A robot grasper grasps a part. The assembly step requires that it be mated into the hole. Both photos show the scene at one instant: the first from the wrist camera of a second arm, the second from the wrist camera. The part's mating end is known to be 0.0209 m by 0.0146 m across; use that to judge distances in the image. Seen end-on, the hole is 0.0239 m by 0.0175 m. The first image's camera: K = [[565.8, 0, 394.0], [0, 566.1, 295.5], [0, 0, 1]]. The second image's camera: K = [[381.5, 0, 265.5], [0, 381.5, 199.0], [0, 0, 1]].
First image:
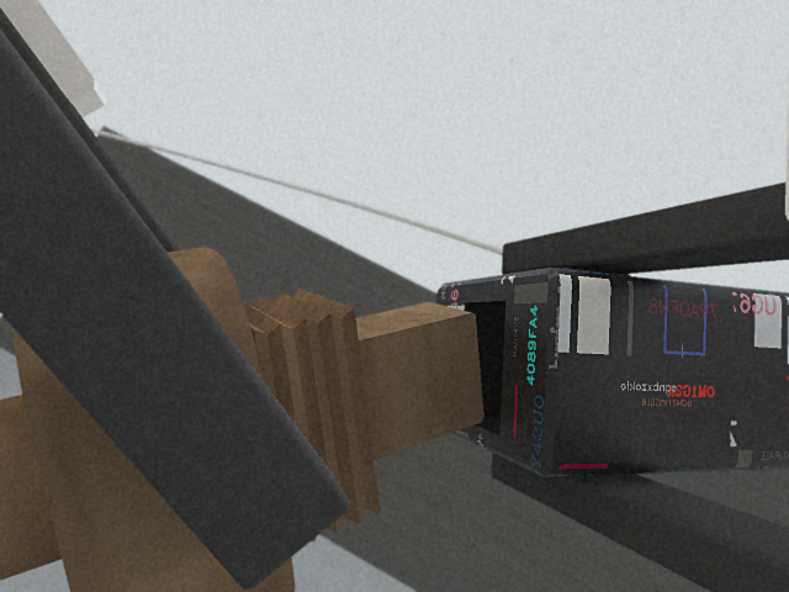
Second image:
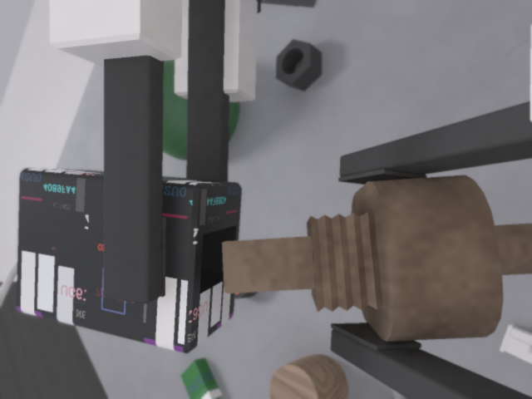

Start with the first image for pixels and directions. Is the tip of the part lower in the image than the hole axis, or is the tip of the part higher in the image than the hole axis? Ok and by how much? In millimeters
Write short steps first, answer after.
Tip at [458, 358], hole at [480, 363]
Gap along the axis ≈ 3.7 mm
Pushed straight in, it lands at [475, 359]
Its miss has a component of 4.3 px up in the image
Scale that way ≈ 5.19 px/mm
Offset = 4.3 / 5.19 = 0.8 mm
Answer: 0.8 mm higher
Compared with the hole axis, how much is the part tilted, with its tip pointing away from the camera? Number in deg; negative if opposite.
8
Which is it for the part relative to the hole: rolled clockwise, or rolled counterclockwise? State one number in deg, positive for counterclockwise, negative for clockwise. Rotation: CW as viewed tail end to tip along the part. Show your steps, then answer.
Across its tip, its midline runs from [453, 308] to [462, 406]
Matched to the hole, that would run from [448, 308] to [467, 408]
So it's rolled about 10° clockwise
Answer: -10
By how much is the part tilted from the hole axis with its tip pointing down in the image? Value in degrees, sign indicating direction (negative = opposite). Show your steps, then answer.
Tip at [458, 358]
50 mm back along its center line: [190, 435]
If it were straight, that would be at [183, 346]
The difference has a component of 86.1 px down in the image
At about 6.33 px/mm, that's 86.1 / 6.33 = 13.6 mm
Its tail end leans asin(13.6 / 50) = 16° that way, so its tip points up in the image
Answer: -16
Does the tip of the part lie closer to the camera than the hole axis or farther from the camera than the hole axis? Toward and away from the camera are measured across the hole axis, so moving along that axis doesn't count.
farther
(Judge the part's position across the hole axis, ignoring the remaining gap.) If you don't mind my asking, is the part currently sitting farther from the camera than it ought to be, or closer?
farther
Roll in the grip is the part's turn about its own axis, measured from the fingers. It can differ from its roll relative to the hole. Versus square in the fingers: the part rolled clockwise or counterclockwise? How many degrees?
2 deg clockwise
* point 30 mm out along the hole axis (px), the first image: [326, 357]
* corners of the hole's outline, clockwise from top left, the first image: [464, 302], [506, 300], [499, 435], [458, 418]
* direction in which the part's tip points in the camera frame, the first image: [0.88, -0.19, 0.44]
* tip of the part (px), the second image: [229, 265]
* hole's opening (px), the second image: [219, 256]
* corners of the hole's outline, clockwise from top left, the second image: [203, 234], [236, 225], [233, 275], [199, 294]
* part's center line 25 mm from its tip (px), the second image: [309, 260]
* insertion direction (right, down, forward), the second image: [-0.94, -0.09, 0.32]
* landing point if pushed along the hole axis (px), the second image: [218, 263]
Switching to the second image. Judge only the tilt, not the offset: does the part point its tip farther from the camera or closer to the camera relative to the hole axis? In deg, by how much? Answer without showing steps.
13 deg closer
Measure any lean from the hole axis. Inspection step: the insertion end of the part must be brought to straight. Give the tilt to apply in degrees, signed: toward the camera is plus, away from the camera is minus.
-13°
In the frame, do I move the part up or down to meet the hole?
up
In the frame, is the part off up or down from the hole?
down
